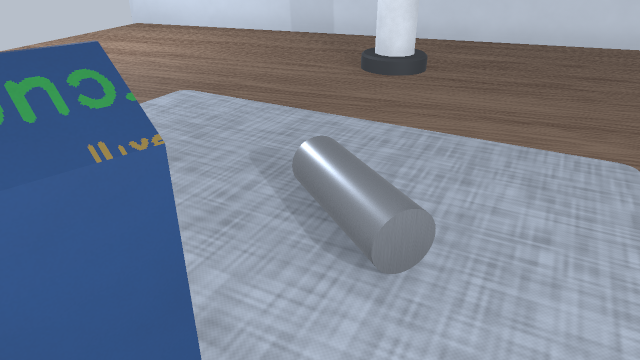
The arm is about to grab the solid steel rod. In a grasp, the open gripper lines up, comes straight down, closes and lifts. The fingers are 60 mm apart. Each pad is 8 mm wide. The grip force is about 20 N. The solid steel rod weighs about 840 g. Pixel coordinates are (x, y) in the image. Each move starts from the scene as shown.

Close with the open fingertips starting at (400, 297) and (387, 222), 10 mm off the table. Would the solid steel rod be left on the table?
Yes

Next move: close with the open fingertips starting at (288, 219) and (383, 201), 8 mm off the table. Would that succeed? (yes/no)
yes

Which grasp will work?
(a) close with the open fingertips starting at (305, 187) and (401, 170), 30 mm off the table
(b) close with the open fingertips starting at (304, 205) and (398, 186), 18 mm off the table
(b)

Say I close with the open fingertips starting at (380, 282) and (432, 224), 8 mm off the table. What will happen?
It slips out as the fingers close.

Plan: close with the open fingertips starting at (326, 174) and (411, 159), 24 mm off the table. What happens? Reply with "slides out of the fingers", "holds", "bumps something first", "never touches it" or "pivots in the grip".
bumps something first

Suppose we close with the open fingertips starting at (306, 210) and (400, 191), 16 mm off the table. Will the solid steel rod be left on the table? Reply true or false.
false
